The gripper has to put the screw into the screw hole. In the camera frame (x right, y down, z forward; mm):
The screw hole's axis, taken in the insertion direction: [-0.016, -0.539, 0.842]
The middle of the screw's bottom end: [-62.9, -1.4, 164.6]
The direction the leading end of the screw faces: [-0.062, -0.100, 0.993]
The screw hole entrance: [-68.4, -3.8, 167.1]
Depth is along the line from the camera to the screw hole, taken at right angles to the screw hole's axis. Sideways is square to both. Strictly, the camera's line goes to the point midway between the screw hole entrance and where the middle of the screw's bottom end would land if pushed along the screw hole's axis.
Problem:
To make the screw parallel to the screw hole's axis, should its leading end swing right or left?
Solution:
left

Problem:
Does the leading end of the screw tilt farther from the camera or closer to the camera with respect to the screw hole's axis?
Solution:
farther

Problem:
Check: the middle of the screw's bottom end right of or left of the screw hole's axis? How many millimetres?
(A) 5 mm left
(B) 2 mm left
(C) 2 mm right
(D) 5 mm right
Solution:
D
